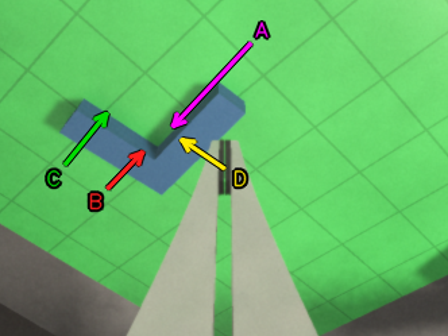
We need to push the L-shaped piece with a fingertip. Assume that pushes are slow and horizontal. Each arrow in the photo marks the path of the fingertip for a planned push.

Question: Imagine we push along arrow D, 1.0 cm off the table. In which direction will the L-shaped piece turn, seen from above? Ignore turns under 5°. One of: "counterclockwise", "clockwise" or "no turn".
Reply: counterclockwise
